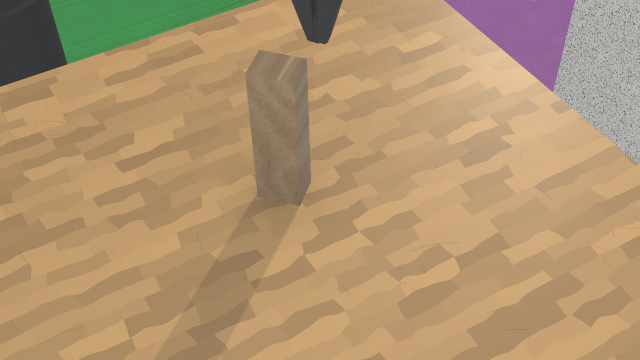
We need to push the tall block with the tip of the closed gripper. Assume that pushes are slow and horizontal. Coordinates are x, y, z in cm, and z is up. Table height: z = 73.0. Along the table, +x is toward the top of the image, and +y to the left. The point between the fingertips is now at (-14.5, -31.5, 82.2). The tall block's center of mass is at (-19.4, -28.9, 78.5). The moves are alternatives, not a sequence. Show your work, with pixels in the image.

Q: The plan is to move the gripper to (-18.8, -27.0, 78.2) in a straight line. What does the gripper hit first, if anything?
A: Path of the gripper's tip: (318, 39) to (252, 129)
Height above the table: 9.2 cm to 5.2 cm
After 4.3 cm, a finger hits the tall block at (291, 56).
Answer: The tall block

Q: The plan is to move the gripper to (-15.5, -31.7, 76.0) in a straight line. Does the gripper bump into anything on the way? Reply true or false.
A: Path of the gripper's tip: (318, 39) to (324, 119)
Height above the table: 9.2 cm to 3.0 cm
Nothing is in the way.
Answer: false

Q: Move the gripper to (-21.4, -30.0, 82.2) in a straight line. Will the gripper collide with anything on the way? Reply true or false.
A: Path of the gripper's tip: (318, 39) to (295, 109)
Height above the table: 9.2 cm to 9.2 cm
After 3.7 cm, a finger hits the tall block at (297, 57).
Answer: true

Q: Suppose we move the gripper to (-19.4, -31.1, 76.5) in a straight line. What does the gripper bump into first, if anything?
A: Path of the gripper's tip: (318, 39) to (315, 152)
Height above the table: 9.2 cm to 3.5 cm
After 4.6 cm, a finger hits the tall block at (300, 54).
Answer: The tall block
